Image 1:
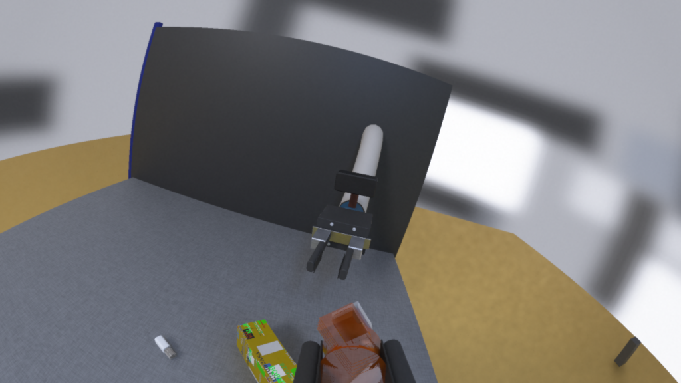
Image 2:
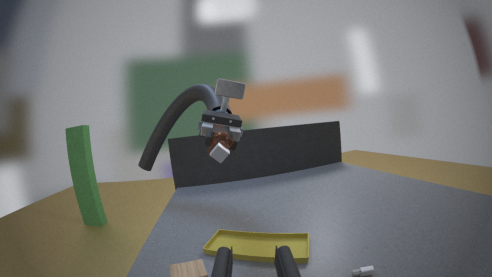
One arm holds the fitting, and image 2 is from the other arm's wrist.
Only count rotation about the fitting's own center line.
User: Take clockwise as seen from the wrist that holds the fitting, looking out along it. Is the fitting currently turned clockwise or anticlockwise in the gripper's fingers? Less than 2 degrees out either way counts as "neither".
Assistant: Anticlockwise
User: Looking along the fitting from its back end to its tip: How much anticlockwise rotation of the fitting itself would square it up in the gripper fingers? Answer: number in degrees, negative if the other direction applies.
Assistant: -29
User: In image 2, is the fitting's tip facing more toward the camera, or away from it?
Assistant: Toward
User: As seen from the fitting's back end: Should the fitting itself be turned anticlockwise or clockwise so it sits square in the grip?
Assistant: Clockwise
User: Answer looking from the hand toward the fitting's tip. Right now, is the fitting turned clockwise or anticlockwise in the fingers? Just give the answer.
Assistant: Anticlockwise
